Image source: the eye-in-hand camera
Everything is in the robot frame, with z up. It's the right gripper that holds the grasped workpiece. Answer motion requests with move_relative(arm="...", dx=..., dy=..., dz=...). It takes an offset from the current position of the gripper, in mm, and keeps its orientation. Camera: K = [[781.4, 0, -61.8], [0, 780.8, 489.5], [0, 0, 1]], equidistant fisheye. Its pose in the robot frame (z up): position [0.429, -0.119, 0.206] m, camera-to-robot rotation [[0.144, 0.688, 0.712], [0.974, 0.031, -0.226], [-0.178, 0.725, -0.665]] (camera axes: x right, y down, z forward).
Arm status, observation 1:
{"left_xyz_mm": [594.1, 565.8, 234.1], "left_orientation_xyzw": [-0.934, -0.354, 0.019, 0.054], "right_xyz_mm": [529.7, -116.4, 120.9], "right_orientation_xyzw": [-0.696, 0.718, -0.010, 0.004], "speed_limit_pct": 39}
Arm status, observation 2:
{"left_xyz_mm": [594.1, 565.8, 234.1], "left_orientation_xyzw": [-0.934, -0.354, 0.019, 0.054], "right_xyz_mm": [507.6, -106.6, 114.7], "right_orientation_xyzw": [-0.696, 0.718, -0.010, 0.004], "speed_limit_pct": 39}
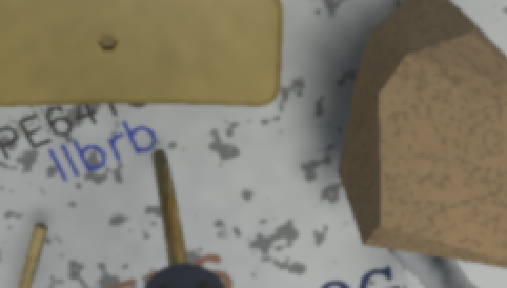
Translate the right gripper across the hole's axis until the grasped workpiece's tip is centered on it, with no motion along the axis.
move_relative(arm="right", dx=-30.9, dy=-12.2, dz=0.0)

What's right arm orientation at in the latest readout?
[-0.696, 0.718, -0.010, 0.004]

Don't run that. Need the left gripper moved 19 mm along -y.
move_relative(arm="left", dx=0.0, dy=-19.0, dz=0.0)
